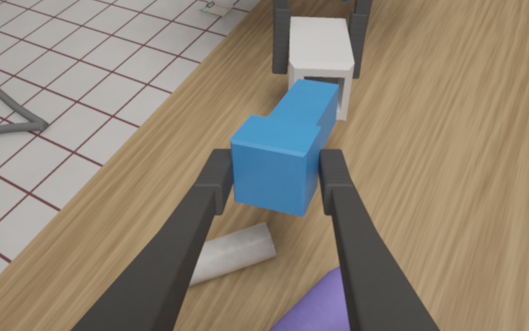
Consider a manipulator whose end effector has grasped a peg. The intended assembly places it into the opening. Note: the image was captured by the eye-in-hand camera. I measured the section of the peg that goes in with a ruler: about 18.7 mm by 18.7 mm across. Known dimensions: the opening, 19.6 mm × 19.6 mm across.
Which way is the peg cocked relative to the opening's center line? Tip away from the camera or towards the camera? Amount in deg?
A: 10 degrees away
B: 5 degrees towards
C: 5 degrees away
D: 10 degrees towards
A
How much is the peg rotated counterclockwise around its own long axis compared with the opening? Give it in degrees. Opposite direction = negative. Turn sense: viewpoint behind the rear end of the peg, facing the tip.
2
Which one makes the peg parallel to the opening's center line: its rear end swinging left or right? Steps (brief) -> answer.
Tip at (317, 100)
50 mm back along its center line: (281, 157)
If it were straight, that would be at (322, 176)
The difference has a component of 38.9 px left
At about 2.74 px/mm, that's 38.9 / 2.74 = 14.2 mm
Its rear end leans asin(14.2 / 50) = 16° that way, so its tip points right
Answer: right
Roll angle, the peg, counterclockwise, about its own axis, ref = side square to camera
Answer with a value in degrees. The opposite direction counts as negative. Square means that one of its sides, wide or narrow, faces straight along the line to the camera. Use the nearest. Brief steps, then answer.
Across its tip, its midline runs from (297, 97) to (337, 104)
Square to the camera, that would run from (299, 89) to (334, 112)
So it's rolled about 26° counterclockwise
Answer: 26
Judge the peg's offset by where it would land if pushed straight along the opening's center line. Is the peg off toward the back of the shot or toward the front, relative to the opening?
Toward the front
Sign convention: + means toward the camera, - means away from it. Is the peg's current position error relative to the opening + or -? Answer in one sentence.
The error is +.
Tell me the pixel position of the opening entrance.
(322, 94)
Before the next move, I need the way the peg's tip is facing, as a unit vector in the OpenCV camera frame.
[0.30, -0.53, 0.79]
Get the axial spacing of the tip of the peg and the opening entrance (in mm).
15.2
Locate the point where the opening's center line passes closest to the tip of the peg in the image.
(324, 112)
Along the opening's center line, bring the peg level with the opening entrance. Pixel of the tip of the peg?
(316, 83)
